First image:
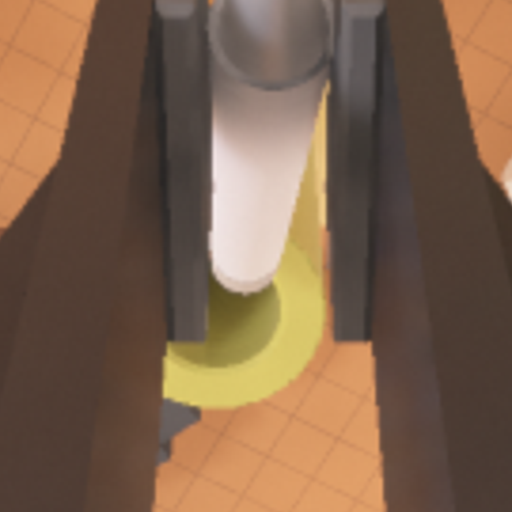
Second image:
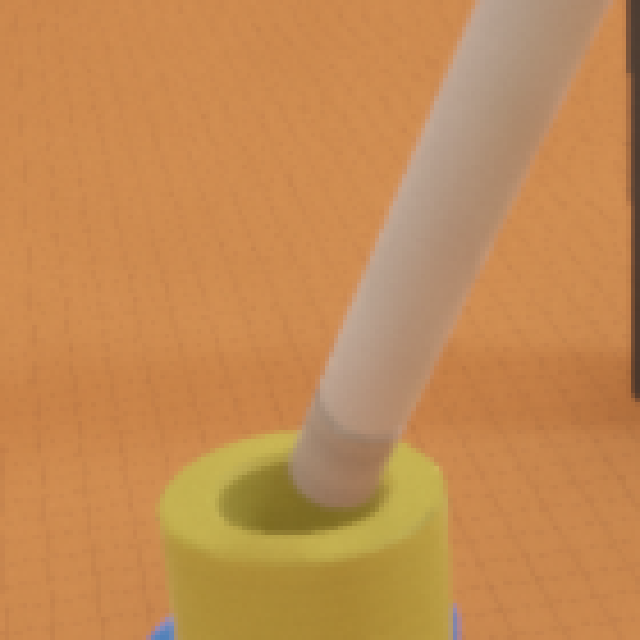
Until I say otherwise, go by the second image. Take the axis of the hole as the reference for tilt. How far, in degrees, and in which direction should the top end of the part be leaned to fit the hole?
17° to the left
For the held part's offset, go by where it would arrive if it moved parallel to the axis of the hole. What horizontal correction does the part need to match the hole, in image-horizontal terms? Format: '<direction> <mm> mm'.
left 2.5 mm
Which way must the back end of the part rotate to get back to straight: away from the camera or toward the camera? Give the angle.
Away from the camera, 28°
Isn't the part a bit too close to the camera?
Yes
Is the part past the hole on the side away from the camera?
No
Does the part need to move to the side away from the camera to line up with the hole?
Yes
